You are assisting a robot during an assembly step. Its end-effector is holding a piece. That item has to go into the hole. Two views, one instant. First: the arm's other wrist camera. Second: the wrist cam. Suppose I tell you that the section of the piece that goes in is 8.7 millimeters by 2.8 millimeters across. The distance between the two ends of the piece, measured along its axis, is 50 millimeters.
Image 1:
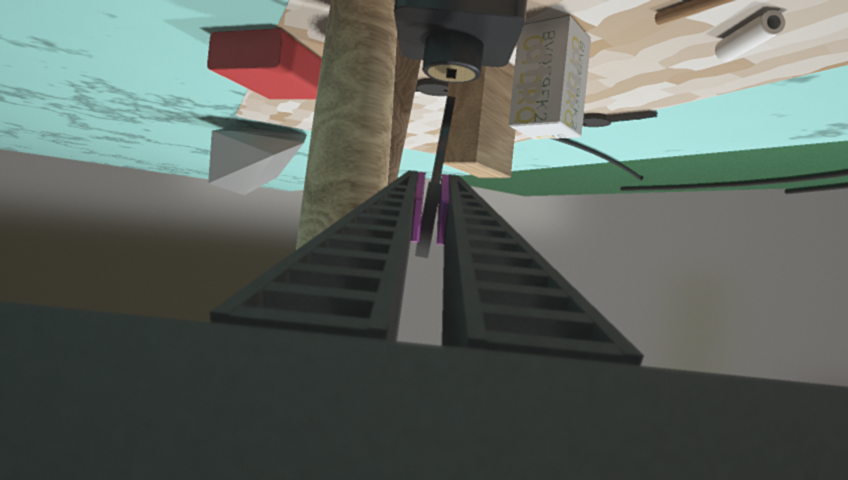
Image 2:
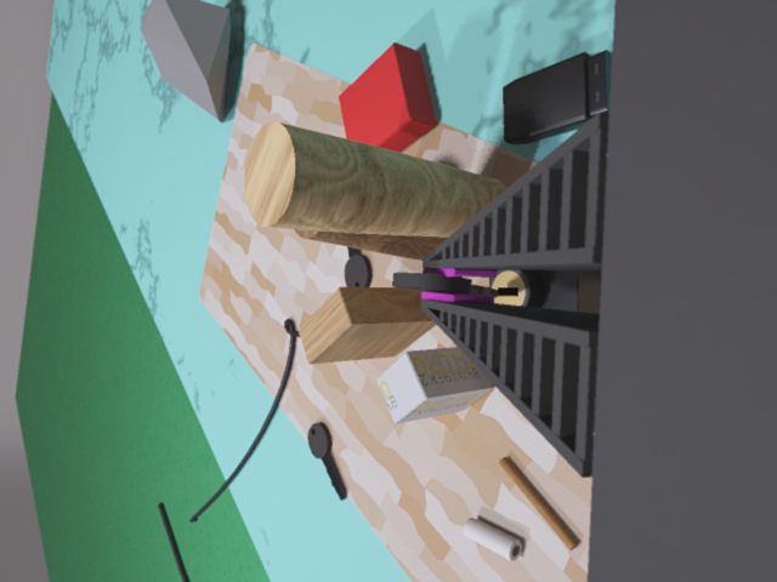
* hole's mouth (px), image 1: (451, 73)
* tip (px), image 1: (450, 98)
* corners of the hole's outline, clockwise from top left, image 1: (446, 67), (457, 68), (455, 78), (445, 77)
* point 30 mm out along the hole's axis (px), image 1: (441, 169)
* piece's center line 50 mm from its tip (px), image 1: (421, 254)
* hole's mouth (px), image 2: (508, 291)
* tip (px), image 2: (494, 293)
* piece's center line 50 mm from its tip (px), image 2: (411, 279)
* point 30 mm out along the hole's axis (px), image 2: (448, 291)
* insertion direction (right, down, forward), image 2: [0.76, -0.01, 0.65]
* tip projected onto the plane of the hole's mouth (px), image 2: (509, 293)
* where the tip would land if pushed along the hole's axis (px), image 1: (453, 73)
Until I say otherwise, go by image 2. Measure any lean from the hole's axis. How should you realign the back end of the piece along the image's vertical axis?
Tilt it down
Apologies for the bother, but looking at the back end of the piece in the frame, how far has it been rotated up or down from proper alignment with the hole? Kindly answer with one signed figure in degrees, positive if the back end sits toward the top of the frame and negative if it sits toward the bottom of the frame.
+4°
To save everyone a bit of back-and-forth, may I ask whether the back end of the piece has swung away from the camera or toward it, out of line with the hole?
Toward
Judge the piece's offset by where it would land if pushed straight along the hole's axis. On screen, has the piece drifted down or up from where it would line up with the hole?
Down
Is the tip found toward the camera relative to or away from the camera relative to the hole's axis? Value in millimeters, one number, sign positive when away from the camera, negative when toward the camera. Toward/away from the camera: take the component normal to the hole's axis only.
-0.6
